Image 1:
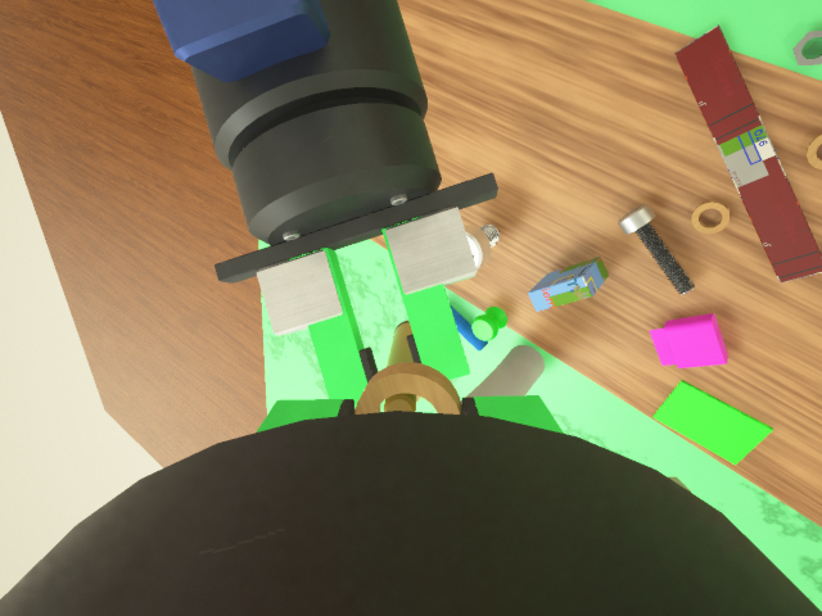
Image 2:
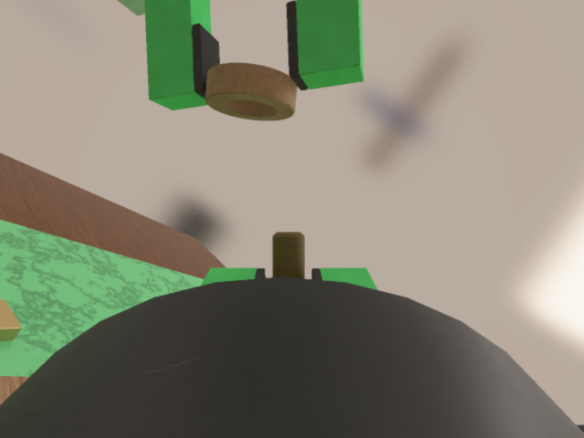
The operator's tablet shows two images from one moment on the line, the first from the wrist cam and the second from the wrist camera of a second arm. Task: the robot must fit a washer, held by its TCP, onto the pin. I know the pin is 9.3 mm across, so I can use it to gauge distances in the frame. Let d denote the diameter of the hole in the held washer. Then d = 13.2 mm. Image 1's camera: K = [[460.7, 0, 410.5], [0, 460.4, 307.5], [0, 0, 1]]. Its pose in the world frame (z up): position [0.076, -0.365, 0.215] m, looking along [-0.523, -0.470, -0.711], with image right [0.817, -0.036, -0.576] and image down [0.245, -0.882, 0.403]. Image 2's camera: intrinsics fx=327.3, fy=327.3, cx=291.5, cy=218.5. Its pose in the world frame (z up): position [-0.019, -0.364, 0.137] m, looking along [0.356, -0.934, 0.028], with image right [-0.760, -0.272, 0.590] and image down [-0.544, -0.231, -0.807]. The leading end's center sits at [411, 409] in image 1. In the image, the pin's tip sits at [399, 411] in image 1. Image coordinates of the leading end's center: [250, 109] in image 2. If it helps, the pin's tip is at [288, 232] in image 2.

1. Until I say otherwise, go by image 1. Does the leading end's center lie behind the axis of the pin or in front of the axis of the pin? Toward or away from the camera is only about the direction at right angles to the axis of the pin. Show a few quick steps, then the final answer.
Image 1: leading end at [411, 409], pin at [399, 411]
Image 2: leading end at [250, 109], pin at [288, 232]
Let g be the gap along the axis, d the offset away from image 1's camera, and s the offset to the right in image 1
s ≈ 2.8 mm
In image 1 it looks -0.7 mm out along the axis: 0.45 g + 0.89 d - 0.02 s = -0.7
In image 2 it looks 29.7 mm out along the axis: 1.0 g + 0.06 d + 0.02 s = 29.7
Solving: g = 30.6 mm, d = -16.2 mm
Final answer: In front

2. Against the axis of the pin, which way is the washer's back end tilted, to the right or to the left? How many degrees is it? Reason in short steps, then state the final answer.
Leading end at [411, 409]
10 mm back along its center line: [404, 433]
If it were straight, that would be at [409, 433]
The difference has a component of 4.9 px to the left
At about 5.27 px/mm, that's 4.9 / 5.27 = 0.9 mm
Its back end leans asin(0.9 / 10) = 5° that way, so its leading end points to the right
Final answer: 5 deg left

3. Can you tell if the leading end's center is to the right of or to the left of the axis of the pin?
Right
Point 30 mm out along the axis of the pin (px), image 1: [391, 472]
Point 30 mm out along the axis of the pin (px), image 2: [288, 126]
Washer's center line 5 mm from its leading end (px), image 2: [252, 88]
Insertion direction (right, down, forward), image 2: [0.00, 1.00, 0.02]
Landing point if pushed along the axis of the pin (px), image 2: [251, 235]
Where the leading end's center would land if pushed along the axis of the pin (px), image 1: [415, 359]
